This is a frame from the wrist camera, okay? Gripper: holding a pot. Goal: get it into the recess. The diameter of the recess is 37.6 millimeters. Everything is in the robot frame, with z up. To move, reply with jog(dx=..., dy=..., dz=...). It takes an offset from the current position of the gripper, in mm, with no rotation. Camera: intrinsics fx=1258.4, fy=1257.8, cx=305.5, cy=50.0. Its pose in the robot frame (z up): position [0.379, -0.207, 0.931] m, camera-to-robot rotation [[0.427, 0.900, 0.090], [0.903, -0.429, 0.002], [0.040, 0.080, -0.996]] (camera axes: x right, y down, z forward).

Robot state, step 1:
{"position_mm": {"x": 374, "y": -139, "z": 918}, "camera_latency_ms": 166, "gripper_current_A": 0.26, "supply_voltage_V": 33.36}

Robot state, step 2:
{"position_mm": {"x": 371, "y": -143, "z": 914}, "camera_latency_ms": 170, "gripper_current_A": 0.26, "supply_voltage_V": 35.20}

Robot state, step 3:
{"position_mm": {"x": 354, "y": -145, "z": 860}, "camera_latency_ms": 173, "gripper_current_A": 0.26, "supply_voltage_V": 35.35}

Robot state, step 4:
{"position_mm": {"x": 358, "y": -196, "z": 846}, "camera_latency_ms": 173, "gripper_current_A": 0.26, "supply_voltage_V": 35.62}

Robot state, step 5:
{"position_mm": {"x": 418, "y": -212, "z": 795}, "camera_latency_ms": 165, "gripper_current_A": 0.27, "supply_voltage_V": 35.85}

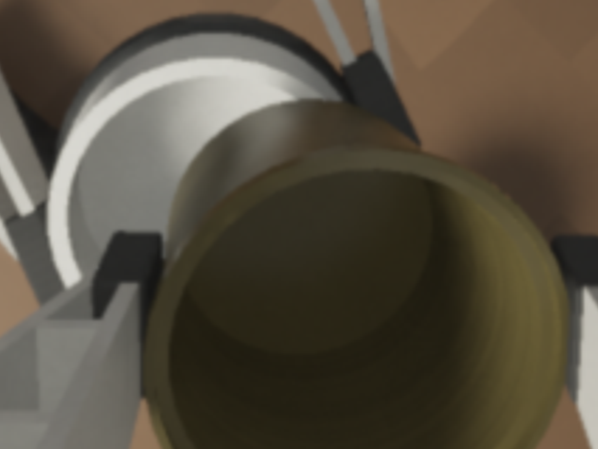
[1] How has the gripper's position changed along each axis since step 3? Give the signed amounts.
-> {"x": 64, "y": -67, "z": -65}

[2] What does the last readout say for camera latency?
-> 165 ms
